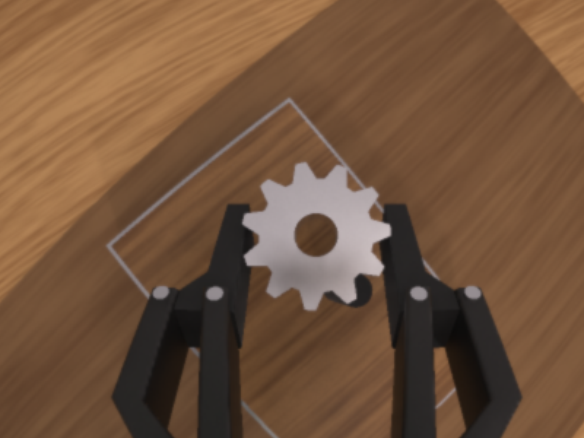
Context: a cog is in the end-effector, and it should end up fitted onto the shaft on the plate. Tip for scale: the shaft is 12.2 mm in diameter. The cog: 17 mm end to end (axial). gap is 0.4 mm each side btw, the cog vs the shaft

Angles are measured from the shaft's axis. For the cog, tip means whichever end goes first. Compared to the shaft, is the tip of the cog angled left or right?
Right.

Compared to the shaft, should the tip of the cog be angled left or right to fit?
Left.

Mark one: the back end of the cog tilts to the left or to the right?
left

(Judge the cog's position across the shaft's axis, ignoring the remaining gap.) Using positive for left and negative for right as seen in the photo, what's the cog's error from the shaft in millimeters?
+16.1 mm

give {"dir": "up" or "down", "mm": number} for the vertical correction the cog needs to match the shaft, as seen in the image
{"dir": "down", "mm": 17.4}
